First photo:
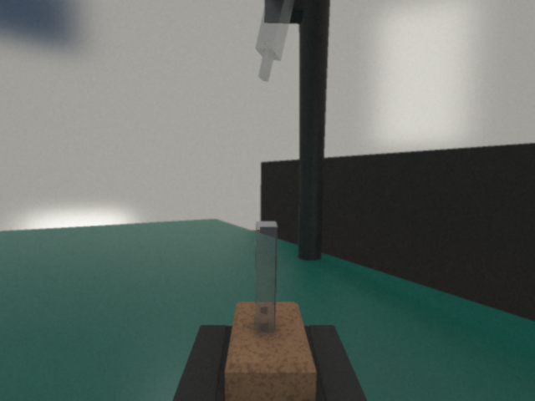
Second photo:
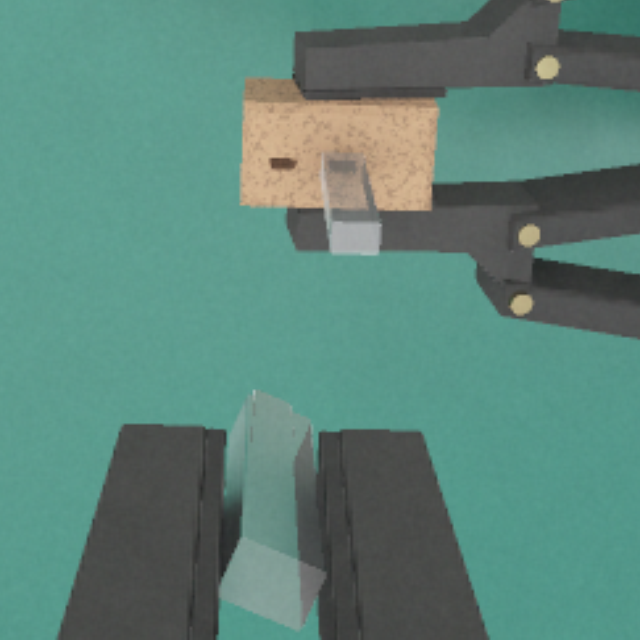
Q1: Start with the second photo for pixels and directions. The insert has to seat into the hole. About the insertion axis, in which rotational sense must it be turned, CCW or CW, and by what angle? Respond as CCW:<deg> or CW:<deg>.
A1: CCW:22
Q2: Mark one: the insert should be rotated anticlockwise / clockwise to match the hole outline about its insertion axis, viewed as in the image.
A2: anticlockwise
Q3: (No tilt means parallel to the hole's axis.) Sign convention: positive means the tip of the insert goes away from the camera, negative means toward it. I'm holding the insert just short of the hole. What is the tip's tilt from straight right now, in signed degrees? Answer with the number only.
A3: 12
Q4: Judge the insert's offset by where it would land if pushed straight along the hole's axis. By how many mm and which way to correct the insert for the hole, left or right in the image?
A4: 2.9 mm right
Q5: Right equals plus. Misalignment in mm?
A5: -2.9 mm
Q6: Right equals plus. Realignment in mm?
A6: 2.9 mm
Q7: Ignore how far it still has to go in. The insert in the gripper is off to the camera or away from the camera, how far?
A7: Away from the camera, 1.1 mm.
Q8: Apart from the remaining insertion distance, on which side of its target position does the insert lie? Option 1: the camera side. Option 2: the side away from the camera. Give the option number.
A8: 2
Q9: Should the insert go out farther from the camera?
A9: No
